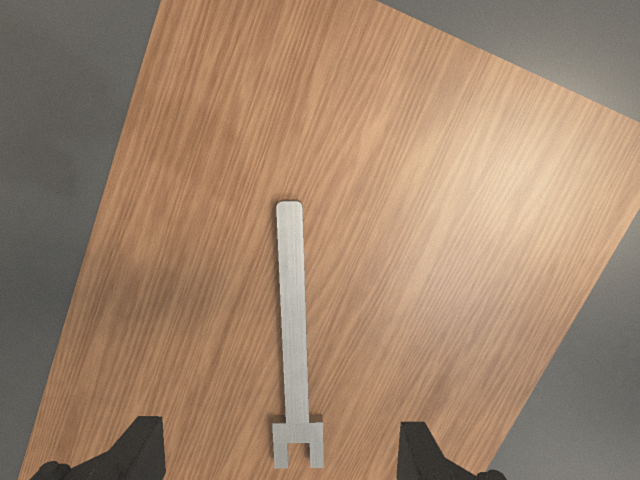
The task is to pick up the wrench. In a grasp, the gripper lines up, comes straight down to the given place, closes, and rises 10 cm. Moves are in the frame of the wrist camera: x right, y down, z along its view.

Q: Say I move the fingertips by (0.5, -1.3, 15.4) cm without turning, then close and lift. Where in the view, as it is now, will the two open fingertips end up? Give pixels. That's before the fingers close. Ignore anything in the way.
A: (251, 320) and (364, 323)

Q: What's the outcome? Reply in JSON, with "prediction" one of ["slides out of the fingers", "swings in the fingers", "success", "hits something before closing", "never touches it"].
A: {"prediction": "never touches it"}
